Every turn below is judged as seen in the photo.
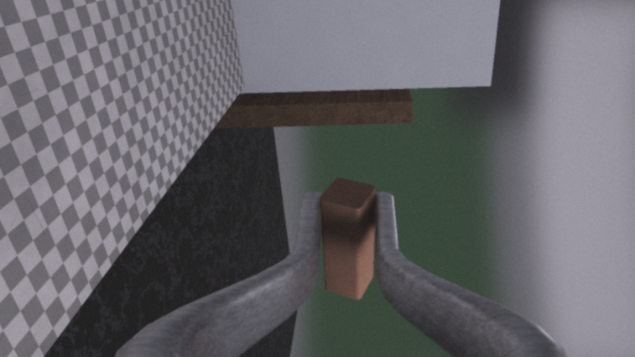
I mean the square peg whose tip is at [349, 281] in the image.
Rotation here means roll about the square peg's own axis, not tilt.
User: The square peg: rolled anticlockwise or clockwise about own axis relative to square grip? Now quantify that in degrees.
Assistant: 23 degrees clockwise
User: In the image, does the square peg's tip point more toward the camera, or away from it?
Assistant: Away
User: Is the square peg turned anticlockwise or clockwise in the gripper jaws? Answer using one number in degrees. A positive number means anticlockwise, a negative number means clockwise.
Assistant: -23
